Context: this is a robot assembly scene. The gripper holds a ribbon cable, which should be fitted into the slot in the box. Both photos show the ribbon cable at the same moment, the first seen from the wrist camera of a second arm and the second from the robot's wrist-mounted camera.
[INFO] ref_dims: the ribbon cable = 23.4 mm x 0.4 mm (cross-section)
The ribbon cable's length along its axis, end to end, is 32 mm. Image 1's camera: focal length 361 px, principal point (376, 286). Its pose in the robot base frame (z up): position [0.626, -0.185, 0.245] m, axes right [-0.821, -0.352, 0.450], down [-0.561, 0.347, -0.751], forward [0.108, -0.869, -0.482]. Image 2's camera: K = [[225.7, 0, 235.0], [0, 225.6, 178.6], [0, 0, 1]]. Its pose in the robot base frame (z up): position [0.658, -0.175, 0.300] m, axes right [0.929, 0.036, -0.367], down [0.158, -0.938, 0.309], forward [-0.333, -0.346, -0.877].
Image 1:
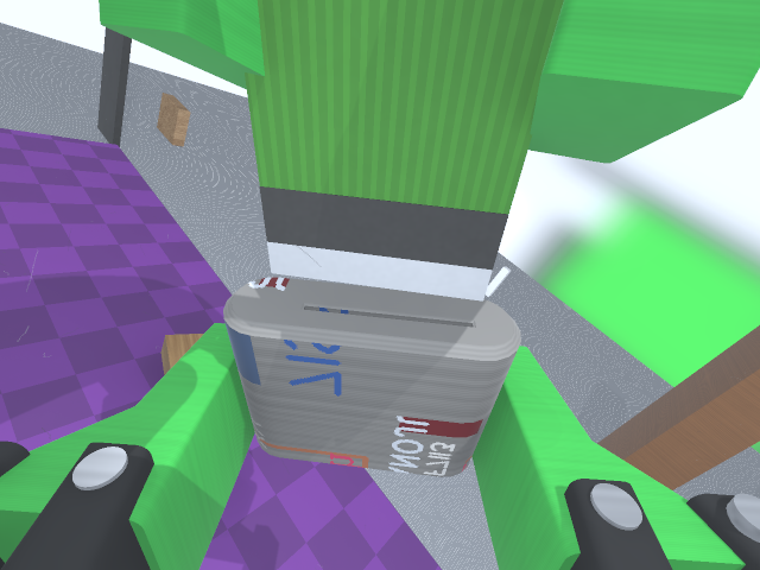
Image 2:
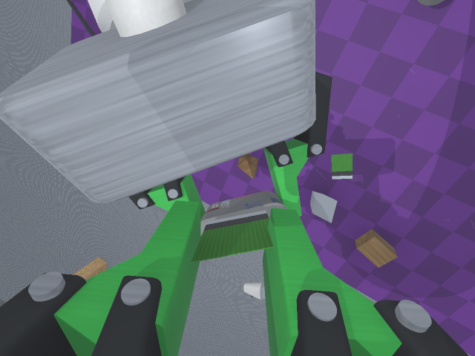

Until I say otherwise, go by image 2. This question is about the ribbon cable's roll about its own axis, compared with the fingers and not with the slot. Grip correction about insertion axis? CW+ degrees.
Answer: +16°

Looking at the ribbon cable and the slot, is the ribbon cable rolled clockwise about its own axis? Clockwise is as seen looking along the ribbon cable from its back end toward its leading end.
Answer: yes

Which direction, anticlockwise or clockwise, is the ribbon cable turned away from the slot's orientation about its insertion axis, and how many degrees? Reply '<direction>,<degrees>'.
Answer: clockwise,3

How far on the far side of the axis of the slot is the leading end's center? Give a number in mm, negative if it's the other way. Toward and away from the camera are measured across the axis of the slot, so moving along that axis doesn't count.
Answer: -6.7

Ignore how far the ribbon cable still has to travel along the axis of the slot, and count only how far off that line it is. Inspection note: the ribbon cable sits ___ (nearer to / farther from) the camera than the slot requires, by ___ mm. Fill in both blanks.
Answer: Nearer to, 6.7 mm

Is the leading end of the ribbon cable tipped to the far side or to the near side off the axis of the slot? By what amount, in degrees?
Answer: 1° to the near side

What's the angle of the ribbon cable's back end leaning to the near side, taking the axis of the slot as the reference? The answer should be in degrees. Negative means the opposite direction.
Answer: -1
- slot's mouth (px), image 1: (388, 314)
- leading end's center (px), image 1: (375, 285)
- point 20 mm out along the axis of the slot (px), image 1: (402, 175)
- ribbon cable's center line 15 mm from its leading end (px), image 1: (384, 143)
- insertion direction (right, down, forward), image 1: [-0.06, 0.79, 0.61]
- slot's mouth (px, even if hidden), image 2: (236, 224)
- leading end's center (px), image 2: (236, 216)
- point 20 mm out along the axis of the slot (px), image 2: (235, 242)
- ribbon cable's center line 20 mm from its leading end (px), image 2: (235, 236)
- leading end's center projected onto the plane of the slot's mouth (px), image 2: (236, 210)
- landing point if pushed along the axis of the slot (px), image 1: (370, 347)
